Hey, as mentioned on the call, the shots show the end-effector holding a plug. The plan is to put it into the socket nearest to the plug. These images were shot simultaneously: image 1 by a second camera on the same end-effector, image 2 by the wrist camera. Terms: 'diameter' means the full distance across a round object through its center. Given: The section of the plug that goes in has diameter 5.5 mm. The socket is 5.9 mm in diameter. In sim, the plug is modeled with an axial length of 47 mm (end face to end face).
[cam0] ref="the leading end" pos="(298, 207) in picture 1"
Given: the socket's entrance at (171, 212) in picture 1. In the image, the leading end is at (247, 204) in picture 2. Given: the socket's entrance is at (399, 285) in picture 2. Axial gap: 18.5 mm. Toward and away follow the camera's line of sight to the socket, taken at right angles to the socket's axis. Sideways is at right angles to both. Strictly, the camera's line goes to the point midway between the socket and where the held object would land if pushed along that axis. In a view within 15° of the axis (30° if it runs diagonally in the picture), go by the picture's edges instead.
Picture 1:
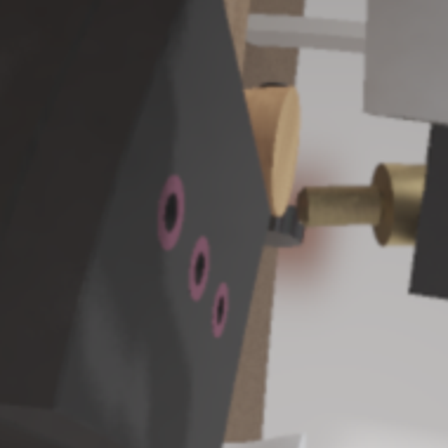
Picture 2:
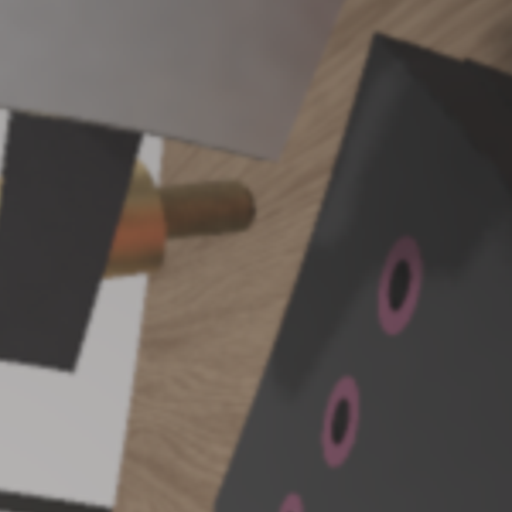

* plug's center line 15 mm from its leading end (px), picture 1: (409, 205)
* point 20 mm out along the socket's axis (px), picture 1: (312, 224)
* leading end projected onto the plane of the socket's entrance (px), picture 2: (413, 249)
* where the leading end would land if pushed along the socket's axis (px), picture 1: (162, 196)

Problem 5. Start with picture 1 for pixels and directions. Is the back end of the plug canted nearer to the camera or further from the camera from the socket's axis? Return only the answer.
further

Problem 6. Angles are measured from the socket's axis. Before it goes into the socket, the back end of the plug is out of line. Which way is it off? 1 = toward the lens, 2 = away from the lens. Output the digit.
2

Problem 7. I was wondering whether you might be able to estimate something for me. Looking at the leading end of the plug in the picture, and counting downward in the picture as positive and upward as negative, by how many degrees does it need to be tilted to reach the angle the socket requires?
-9°

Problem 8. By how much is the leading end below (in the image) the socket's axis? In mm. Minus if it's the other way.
-2.2

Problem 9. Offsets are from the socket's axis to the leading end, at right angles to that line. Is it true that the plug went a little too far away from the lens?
No

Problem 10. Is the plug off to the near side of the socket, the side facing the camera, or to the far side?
near

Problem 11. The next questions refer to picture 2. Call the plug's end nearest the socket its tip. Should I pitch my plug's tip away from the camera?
No.

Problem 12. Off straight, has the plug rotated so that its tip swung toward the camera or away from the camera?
Away from the camera
